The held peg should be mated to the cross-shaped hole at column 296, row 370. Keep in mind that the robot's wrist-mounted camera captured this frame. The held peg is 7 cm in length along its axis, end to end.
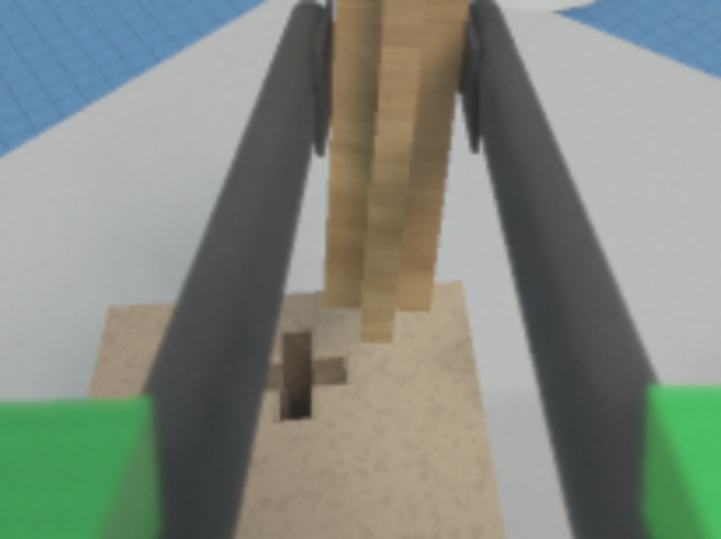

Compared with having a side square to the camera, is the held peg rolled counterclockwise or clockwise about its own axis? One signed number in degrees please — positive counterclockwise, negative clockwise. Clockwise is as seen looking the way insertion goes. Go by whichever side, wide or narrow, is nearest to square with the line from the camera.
3

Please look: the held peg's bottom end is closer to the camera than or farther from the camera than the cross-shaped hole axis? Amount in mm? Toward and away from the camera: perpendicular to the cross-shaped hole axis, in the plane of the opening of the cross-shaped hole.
6 mm closer

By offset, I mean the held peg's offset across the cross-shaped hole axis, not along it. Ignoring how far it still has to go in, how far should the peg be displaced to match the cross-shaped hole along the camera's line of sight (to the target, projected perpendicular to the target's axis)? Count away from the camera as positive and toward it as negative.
+6 mm

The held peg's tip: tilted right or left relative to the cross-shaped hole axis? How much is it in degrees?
4° left

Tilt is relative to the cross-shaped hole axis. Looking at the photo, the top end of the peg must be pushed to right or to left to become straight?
left

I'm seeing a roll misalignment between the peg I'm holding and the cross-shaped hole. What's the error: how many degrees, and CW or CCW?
4° CW

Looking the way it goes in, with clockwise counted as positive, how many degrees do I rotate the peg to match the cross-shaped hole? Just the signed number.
-4
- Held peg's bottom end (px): [376, 297]
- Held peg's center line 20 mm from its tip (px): [386, 185]
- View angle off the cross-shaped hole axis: 37°
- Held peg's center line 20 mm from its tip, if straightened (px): [373, 185]
